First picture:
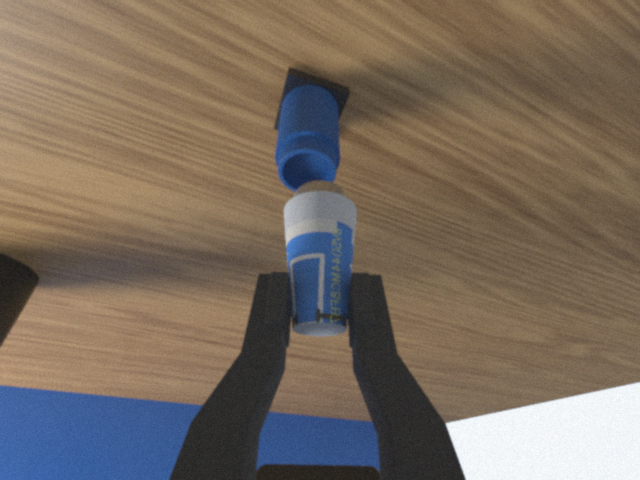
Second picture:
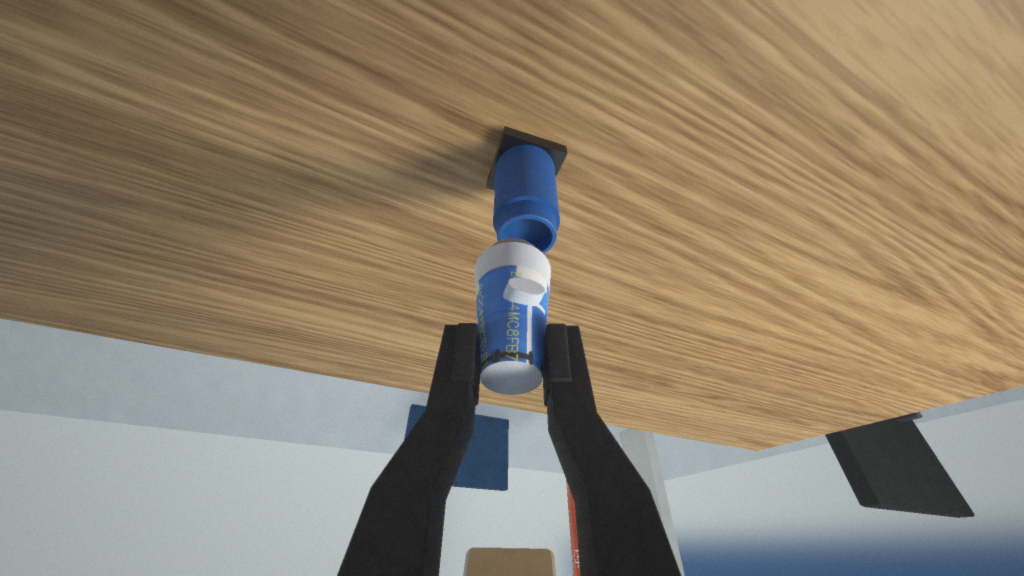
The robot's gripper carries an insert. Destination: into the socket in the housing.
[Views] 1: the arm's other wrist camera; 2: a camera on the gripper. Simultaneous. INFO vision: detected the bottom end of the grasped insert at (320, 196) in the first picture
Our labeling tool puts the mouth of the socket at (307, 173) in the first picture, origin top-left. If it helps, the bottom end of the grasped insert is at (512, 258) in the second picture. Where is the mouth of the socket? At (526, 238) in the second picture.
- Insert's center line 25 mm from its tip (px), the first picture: (319, 249)
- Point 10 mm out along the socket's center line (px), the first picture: (306, 189)
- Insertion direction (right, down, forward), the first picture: [0.01, -0.79, 0.61]
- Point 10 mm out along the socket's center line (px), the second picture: (527, 255)
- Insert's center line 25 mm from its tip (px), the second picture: (512, 303)
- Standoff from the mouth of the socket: 13 mm
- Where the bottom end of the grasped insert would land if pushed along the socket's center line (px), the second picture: (513, 236)
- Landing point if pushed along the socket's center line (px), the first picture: (320, 175)
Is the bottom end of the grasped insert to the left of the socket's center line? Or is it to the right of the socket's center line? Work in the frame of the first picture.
Right
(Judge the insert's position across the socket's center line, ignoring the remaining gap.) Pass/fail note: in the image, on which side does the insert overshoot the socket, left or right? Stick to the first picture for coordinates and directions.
Right
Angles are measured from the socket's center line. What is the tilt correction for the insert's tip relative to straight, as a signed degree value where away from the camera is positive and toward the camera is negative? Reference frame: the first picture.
+8°
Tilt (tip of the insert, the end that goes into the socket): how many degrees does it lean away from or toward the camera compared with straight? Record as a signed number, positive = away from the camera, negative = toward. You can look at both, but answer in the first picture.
-8°
